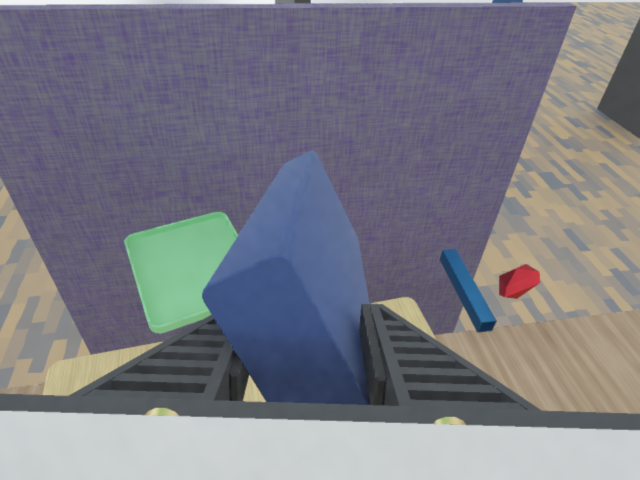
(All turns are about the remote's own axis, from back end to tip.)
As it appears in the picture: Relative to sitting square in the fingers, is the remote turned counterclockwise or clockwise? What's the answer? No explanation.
Counterclockwise
